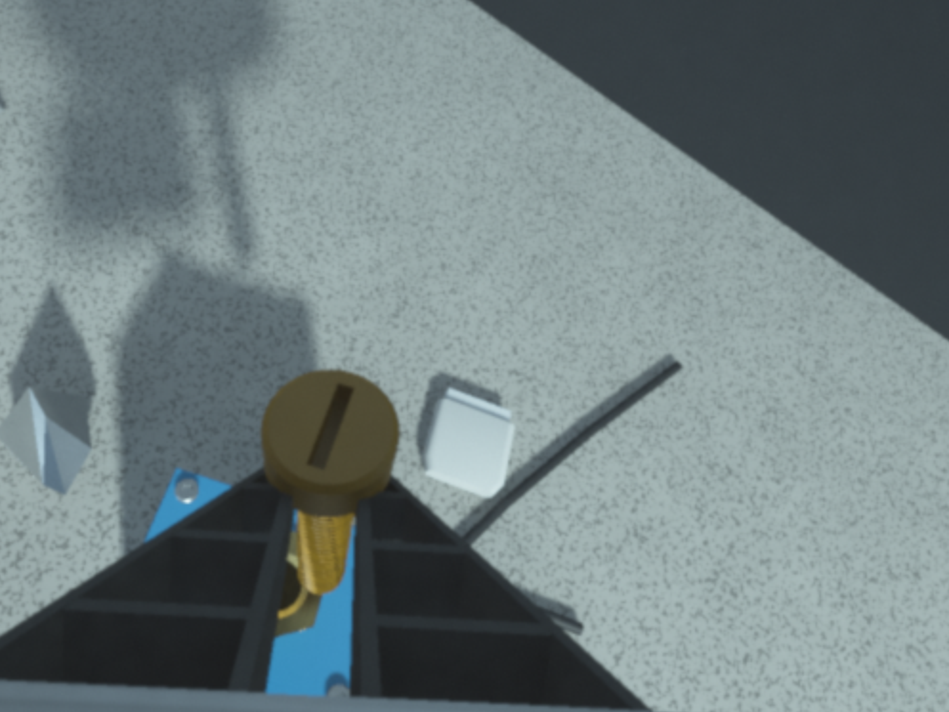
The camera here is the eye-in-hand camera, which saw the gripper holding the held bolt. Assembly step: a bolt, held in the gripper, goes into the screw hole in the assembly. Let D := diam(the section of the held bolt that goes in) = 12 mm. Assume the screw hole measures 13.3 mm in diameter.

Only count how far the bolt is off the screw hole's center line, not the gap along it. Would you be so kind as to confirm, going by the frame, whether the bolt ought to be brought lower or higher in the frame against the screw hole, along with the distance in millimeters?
Lower, 1.3 mm
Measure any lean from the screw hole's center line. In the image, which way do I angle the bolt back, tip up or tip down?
Tip up
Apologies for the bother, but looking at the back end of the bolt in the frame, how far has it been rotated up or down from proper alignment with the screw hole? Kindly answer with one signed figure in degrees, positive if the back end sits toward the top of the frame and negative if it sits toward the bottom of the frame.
+7.9°
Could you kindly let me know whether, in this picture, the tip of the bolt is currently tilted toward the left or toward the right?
The tip is tilted toward the right.
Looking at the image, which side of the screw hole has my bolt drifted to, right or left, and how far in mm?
Right, 9.2 mm
